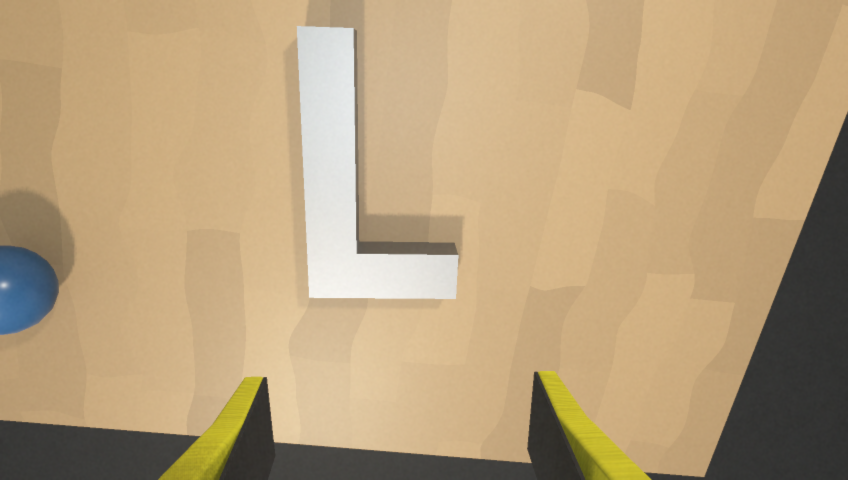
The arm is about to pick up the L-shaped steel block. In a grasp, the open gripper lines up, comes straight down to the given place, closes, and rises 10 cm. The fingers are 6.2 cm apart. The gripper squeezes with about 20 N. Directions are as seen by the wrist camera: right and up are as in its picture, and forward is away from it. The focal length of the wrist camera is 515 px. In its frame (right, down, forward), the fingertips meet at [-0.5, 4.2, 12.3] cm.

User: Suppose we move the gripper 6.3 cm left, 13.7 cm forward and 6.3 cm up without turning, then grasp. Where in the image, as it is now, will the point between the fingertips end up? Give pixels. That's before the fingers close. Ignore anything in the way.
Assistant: [289, 198]

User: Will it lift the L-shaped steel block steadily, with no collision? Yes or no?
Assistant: No

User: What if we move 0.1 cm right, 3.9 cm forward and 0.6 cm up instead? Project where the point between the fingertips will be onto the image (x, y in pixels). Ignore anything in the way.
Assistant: [409, 352]

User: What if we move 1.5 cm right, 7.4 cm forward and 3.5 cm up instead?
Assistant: [448, 257]

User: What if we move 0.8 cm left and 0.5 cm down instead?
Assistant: [368, 434]

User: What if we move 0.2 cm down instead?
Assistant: [402, 422]
